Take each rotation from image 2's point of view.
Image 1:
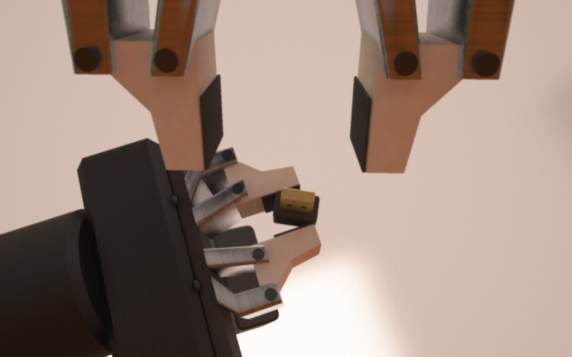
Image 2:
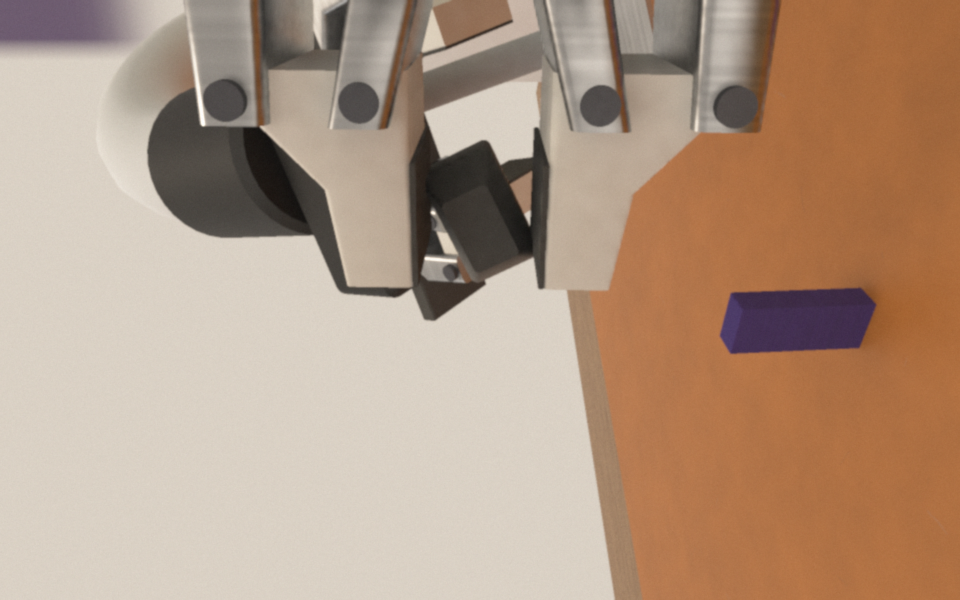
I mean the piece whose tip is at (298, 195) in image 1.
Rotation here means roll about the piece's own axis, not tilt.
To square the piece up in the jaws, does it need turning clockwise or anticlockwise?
clockwise
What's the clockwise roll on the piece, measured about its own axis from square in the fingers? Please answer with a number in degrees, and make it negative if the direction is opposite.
-26.8
